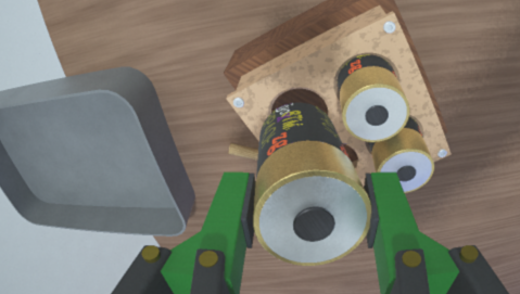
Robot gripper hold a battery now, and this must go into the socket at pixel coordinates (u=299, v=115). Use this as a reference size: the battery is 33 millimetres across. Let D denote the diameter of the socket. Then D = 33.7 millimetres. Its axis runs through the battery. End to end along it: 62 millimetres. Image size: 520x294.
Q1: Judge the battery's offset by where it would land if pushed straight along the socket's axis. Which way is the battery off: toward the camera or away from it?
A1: Toward the camera, 20.2 mm.

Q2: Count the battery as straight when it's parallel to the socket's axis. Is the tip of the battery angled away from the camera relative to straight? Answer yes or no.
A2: yes

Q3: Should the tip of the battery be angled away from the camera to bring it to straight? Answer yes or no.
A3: no

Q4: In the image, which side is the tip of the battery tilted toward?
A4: Left

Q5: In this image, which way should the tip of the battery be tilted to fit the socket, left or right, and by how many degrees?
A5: Right, 5.1 degrees

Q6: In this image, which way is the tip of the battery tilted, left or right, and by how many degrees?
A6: Left, 5.1 degrees
